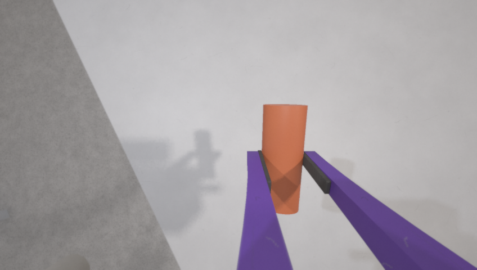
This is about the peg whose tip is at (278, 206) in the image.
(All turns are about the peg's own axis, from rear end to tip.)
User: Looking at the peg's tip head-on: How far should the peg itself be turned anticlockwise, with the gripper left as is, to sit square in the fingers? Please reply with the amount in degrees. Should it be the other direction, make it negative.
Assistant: -18
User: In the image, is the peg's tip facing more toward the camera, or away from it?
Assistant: Away
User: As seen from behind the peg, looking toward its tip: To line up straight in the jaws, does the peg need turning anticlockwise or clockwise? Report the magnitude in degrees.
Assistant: 18 degrees anticlockwise
